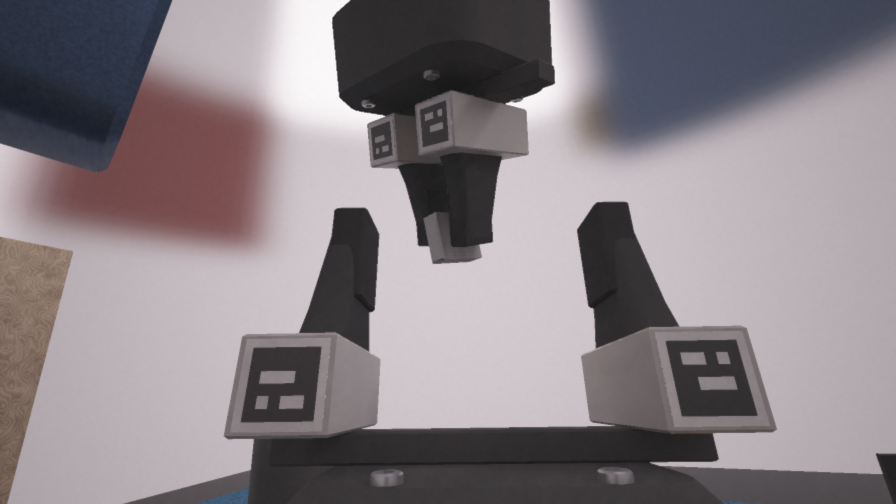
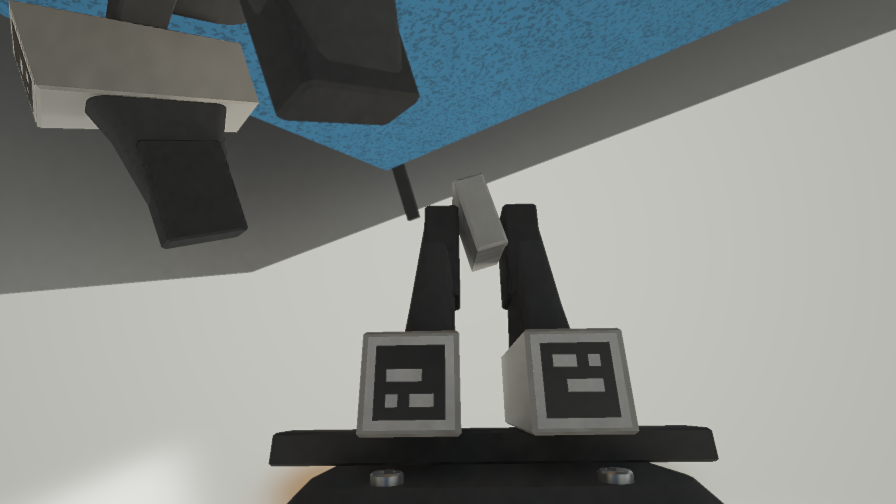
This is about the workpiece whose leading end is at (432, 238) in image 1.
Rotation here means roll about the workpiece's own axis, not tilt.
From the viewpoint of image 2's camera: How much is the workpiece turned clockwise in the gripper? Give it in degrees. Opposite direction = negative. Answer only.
-17

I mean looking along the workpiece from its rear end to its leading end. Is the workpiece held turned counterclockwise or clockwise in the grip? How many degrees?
17 degrees clockwise
